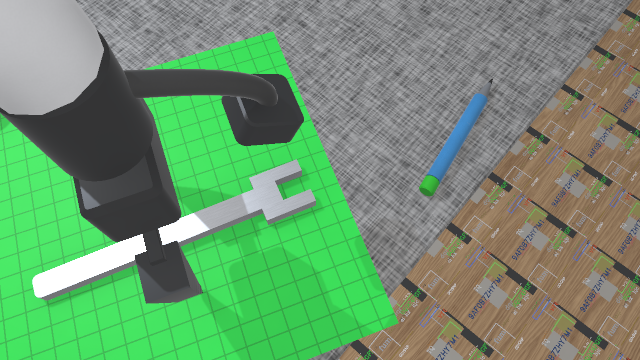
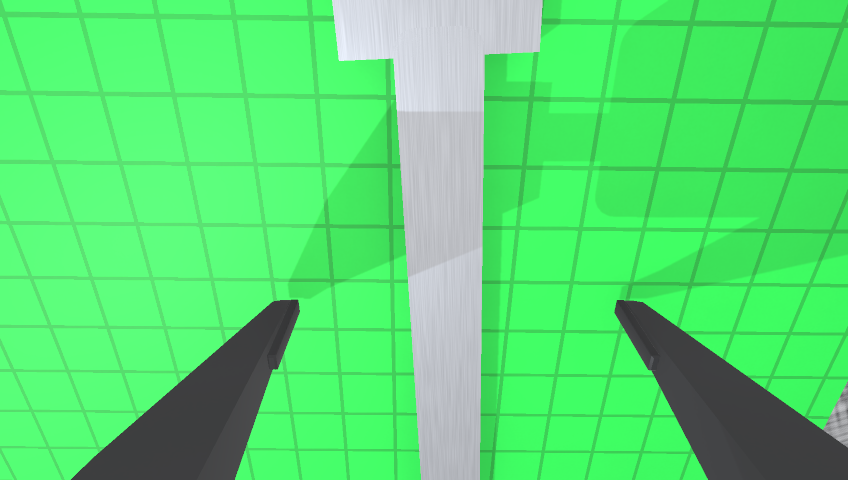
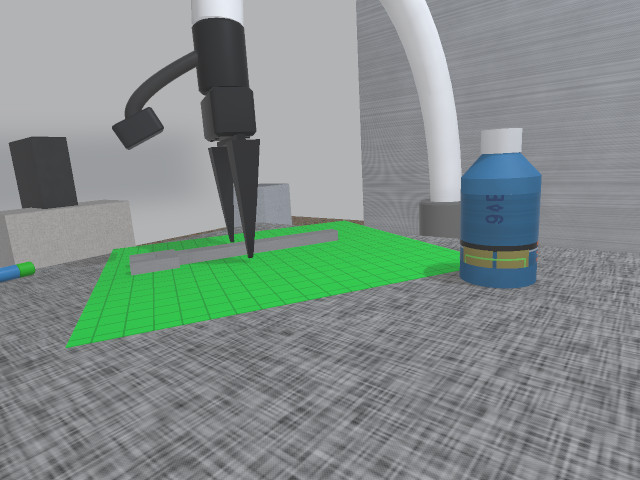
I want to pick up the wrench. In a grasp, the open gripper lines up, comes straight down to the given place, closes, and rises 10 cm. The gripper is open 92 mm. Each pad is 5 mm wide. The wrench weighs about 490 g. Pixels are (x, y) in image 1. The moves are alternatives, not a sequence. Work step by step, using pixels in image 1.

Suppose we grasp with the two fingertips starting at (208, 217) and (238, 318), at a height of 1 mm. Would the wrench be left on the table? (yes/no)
Way in: a finger hits the wrench at (203, 213).
Answer: yes

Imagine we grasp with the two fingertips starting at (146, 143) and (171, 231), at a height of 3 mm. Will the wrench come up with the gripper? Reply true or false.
Way in: a finger hits the wrench at (171, 227).
Answer: false

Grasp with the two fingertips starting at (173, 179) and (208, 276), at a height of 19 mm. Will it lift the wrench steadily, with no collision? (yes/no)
Way in: clear.
Between the pads: nothing. They close 7 mm short of it.
Answer: no
